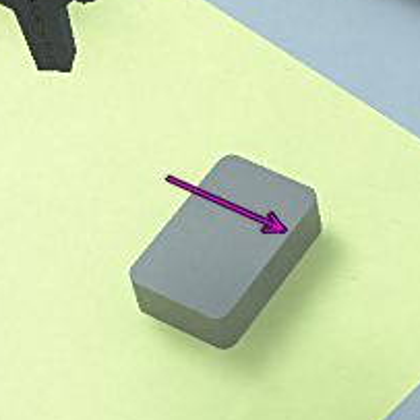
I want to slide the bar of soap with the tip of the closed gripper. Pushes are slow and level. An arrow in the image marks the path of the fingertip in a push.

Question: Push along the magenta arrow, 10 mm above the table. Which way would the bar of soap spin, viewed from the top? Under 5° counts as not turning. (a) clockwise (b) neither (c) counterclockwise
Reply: a
